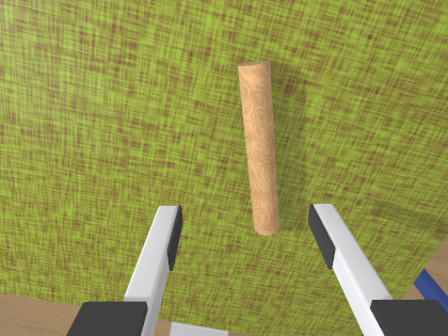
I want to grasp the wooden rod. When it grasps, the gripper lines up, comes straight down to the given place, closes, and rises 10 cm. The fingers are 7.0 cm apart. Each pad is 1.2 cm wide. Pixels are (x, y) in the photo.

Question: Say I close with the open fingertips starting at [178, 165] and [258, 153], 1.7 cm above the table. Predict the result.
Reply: A finger hits the wooden rod on the way in.
